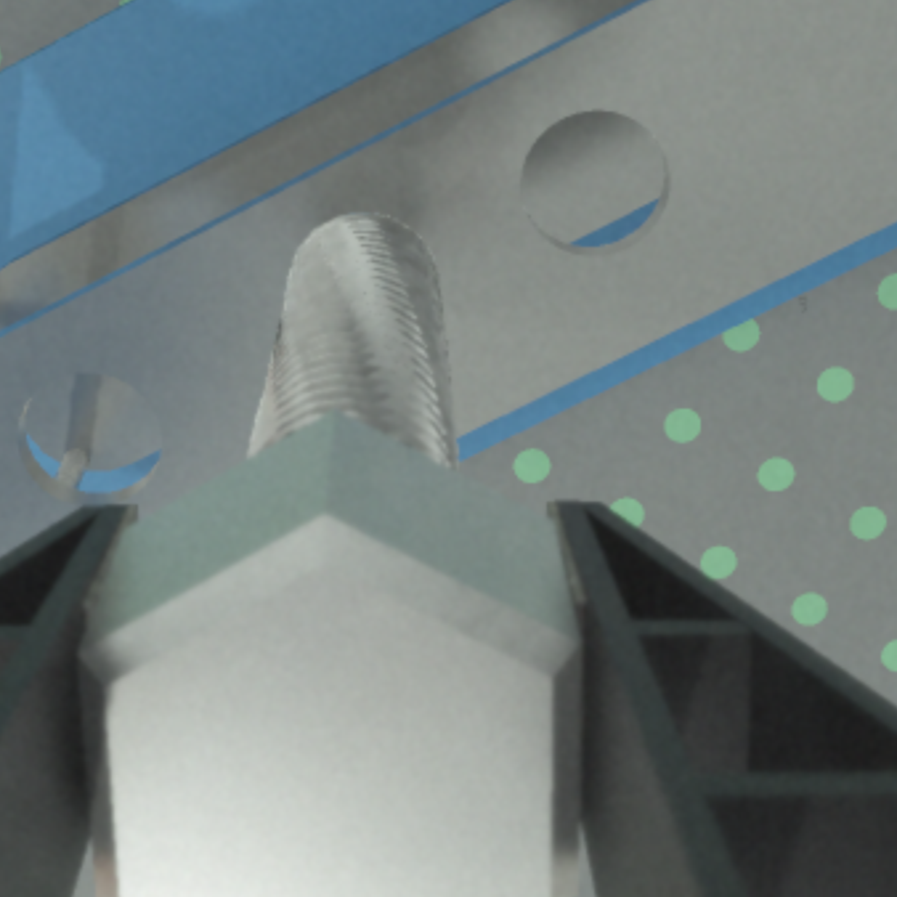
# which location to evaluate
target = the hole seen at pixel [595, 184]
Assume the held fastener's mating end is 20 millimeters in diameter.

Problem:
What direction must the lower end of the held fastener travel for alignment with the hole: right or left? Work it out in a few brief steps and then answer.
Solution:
Tip at x=365, y=282, hole at x=595, y=184
Gap along the axis ≈ 21.6 mm
Pushed straight in, it lands at x=367, y=238
Its miss has a component of 226.6 px left
Scale that way ≈ 6.98 px/mm
Offset = 226.6 / 6.98 = 32.5 mm
Final answer: right
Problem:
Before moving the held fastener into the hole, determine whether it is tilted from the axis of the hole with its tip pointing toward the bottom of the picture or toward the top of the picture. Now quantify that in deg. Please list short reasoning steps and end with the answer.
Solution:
Tip at x=365, y=282
50 mm back along its center line: x=355, y=429
If it were straight, that would be at x=356, y=431
The difference has a component of 2.3 px toward the top of the picture
At about 9.42 px/mm, that's 2.3 / 9.42 = 0.2 mm
Its rear end leans asin(0.2 / 50) = 0° that way
Final answer: 0 deg
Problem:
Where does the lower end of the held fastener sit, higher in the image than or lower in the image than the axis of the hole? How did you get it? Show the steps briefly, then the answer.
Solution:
Tip at x=365, y=282, hole at x=595, y=184
Gap along the axis ≈ 21.6 mm
Pushed straight in, it lands at x=367, y=238
Its miss has a component of 53.9 px toward the bottom of the picture
Scale that way ≈ 6.76 px/mm
Offset = 53.9 / 6.76 = 8.0 mm
Final answer: lower
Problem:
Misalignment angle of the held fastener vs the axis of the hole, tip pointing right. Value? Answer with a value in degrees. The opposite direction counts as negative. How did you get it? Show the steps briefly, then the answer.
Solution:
Tip at x=365, y=282
50 mm back along its center line: x=355, y=429
If it were straight, that would be at x=356, y=431
The difference has a component of 0.5 px left
At about 10.09 px/mm, that's 0.5 / 10.09 = 0.0 mm
Its rear end leans asin(0.0 / 50) = 0° that way
Final answer: 0
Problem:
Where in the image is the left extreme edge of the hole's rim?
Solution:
x=520, y=184
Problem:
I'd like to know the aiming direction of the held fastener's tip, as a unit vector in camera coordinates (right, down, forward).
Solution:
[-0.01, -0.24, 0.97]
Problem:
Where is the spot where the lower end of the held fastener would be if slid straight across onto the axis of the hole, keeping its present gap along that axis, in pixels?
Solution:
x=616, y=223
